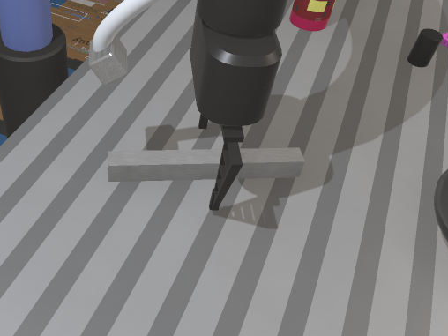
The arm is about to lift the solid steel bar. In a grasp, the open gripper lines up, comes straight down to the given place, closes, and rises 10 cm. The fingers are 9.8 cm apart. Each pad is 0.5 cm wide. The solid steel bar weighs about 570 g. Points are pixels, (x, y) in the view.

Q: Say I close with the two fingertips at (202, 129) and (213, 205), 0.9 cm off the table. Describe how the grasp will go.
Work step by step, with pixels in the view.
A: Way in: clear.
The fingers overlap it by 1.2 cm from their tips.
Width at the pads: 1.8 cm
Once gripped, the pads press on it head-on.
Weight: about 570 g
Center of mass: (205, 164), 0.3 cm horizontally from the middle of where it's gripped
The pads can hold that.
Answer: It's held firmly, and lifts cleanly.
